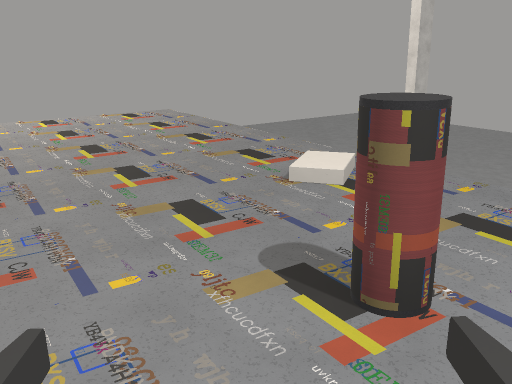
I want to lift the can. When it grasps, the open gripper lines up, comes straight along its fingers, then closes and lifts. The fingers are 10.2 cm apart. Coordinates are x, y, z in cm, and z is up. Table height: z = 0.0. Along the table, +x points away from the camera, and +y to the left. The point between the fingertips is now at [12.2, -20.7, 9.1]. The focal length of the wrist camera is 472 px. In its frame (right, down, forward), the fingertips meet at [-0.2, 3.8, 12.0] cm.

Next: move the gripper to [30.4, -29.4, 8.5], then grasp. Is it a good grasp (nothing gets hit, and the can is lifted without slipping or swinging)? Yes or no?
Yes

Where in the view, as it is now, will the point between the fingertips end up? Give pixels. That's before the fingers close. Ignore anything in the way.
[391, 175]

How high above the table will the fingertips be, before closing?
8.5 cm

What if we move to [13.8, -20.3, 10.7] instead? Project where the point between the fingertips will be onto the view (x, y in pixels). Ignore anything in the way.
[231, 254]

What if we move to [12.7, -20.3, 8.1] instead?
[235, 361]

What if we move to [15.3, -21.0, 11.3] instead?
[258, 216]

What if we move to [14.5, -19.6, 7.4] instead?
[215, 345]
